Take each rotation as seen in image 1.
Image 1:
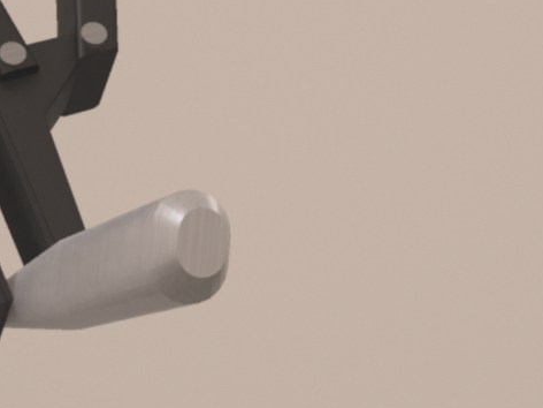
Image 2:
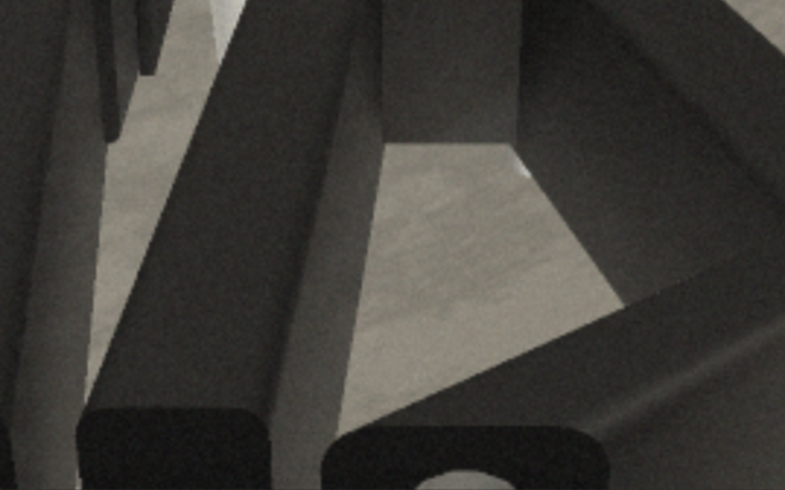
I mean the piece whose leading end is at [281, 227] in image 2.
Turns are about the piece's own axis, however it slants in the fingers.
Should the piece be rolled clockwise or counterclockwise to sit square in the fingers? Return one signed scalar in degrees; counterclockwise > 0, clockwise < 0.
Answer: 24
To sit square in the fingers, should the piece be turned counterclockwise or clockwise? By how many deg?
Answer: counterclockwise, 24°
